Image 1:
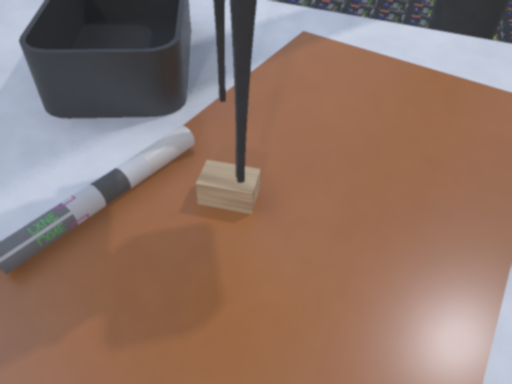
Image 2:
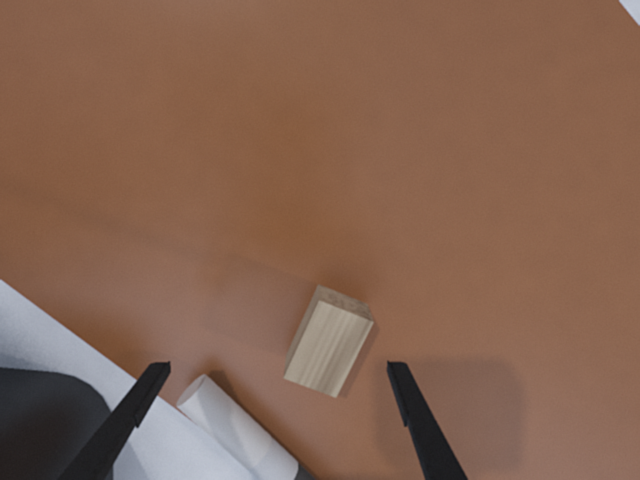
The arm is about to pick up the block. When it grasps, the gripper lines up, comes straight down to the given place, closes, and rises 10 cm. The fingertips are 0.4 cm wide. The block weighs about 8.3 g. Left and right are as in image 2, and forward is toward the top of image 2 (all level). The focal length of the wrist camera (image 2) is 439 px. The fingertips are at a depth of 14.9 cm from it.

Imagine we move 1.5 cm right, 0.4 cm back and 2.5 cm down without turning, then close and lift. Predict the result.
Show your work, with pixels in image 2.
Open fingertips: (230, 342) and (413, 342)
Their height above the table: 1.0 cm
Way in: clear.
The fingers overlap it by 0.8 cm from their tips.
Width at the pads: 2.5 cm
Once gripped, the pads press on it about 20° from head-on.
Weight: about 8.3 g
Center of mass: (327, 339), 0.1 cm horizontally from the middle of where it's gripped
The pads can hold that.
Answer: It's held firmly, and lifts cleanly.

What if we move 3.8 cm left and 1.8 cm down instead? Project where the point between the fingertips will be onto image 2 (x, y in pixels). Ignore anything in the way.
(181, 342)

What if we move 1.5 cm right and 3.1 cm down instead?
(320, 326)

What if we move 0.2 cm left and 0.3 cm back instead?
(275, 373)
